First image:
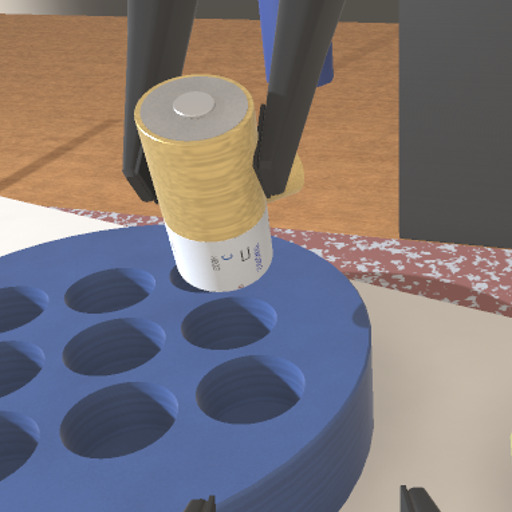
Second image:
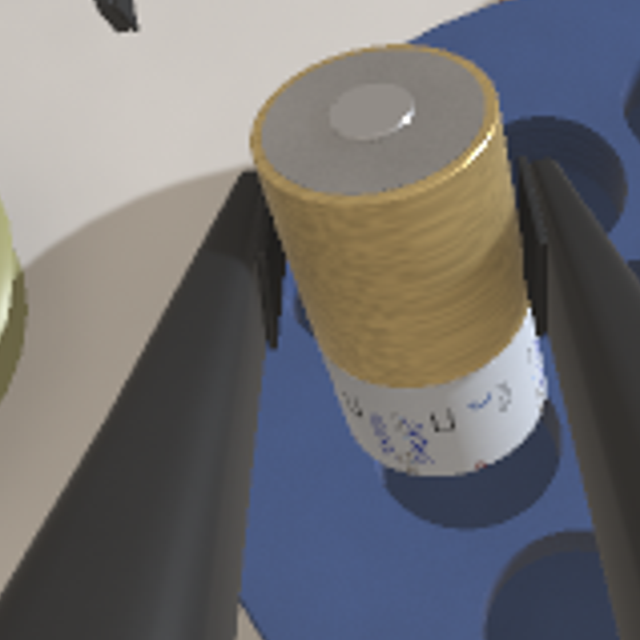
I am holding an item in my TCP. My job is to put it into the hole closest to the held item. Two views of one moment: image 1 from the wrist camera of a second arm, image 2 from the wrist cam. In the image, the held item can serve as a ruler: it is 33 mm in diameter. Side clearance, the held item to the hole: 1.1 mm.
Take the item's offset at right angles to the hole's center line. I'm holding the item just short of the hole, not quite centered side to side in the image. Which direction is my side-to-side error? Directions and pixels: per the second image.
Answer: Leftward.

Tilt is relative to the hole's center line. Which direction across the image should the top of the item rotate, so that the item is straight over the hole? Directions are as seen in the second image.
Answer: Right

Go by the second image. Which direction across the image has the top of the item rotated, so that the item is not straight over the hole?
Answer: Left

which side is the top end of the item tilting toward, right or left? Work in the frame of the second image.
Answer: left

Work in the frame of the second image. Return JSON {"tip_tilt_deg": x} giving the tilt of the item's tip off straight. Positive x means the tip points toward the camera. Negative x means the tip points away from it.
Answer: {"tip_tilt_deg": 18}
